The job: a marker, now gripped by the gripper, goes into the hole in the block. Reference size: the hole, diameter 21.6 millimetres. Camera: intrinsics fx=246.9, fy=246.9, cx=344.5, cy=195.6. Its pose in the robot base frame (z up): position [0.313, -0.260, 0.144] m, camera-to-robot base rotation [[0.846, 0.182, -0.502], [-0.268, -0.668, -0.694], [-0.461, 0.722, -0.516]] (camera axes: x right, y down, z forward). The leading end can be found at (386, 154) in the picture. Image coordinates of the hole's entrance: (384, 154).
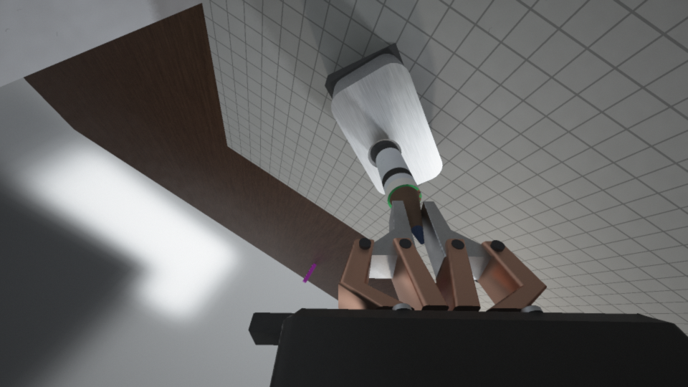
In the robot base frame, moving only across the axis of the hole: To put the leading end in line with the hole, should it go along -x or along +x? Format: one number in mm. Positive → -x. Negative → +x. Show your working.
Move right ≈ -1.5 mm, along [0.86, 0.04, -0.51]
Move farther from the camera ≈ 4.3 mm, along [0.10, -0.99, 0.10]
x: -1.5 × 0.86 + 4.3 × 0.1 = -0.9 mm
Answer: +0.9

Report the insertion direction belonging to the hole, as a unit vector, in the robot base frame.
[-0.50, -0.14, -0.86]

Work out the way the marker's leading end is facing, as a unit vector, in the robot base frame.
[-0.54, -0.19, -0.82]

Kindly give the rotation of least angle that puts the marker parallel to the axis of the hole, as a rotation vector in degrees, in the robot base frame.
[3, -3, -1]

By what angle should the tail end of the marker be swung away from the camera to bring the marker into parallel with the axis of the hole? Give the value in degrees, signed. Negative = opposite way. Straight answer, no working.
+3

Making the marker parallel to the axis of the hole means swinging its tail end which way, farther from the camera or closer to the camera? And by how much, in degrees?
3° farther

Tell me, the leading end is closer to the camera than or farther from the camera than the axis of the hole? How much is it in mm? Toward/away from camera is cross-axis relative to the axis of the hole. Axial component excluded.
4.3 mm closer

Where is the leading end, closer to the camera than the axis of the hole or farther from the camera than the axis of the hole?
closer

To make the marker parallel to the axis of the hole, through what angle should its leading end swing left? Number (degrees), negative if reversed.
-3

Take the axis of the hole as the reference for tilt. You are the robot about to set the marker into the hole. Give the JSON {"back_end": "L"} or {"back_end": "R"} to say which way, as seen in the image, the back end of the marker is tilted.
{"back_end": "R"}
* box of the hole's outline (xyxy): [370, 141, 398, 166]
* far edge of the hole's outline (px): (387, 166)
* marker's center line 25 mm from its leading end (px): (393, 171)
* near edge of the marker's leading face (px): (384, 144)
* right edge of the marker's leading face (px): (397, 151)
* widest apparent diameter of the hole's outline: 29 px
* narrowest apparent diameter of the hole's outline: 25 px
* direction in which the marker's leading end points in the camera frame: [-0.03, -0.56, 0.83]
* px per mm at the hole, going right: 1.3
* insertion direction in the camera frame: [0.01, -0.61, 0.79]
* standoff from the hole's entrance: 8.5 mm
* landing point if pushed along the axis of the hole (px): (385, 149)
